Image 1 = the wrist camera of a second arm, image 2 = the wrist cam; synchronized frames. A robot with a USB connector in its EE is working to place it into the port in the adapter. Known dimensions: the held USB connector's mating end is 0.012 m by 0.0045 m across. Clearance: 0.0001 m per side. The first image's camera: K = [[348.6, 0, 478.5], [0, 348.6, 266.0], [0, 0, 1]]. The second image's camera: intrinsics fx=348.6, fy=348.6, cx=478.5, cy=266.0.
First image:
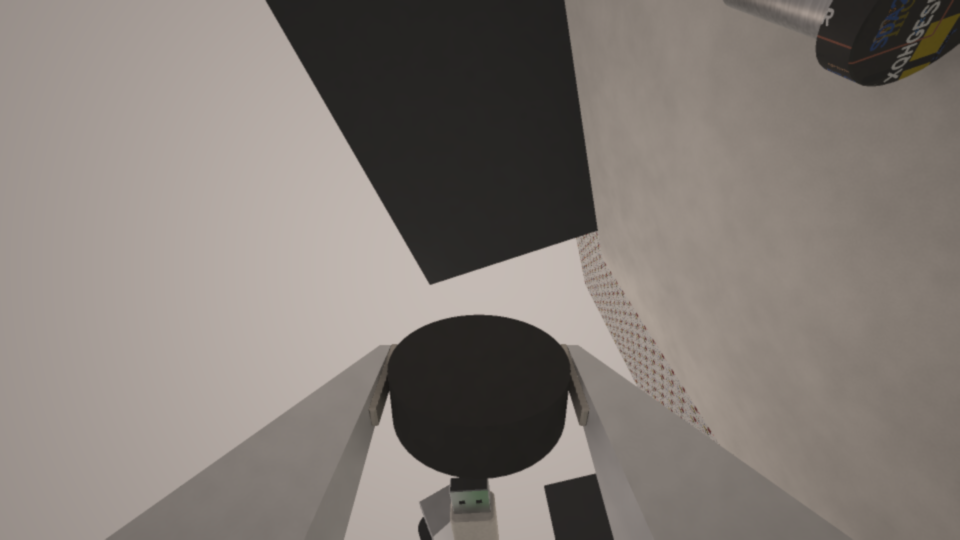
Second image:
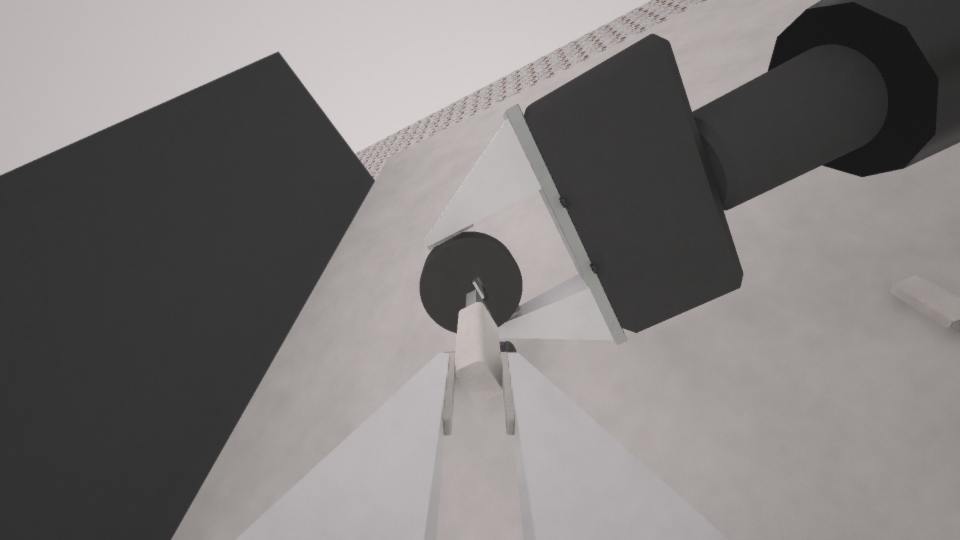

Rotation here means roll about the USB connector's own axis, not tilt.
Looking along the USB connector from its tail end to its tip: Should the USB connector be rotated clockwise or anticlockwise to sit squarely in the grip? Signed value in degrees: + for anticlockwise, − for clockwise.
-28

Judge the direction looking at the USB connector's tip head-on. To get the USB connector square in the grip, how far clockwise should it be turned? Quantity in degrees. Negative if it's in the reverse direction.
-28

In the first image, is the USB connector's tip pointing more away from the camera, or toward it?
toward

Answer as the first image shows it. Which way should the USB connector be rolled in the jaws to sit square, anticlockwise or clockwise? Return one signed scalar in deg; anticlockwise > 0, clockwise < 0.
28

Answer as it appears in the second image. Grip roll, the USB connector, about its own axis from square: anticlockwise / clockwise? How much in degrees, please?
anticlockwise, 28 degrees
